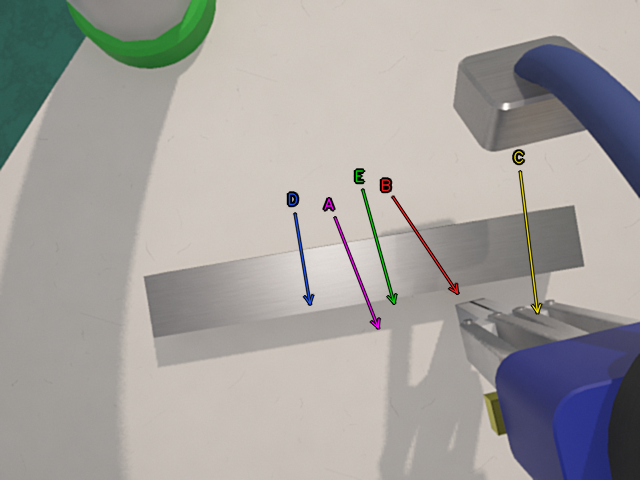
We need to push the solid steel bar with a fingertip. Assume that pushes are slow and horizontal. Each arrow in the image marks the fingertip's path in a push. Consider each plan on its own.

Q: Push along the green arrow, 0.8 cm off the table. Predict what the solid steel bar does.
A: It slides, and turns clockwise by about 20° (seen from above).

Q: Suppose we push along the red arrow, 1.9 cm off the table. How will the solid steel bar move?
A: It slides, and turns clockwise by about 20° (seen from above).

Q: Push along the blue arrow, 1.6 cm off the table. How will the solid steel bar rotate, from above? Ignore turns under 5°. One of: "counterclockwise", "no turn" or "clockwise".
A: counterclockwise
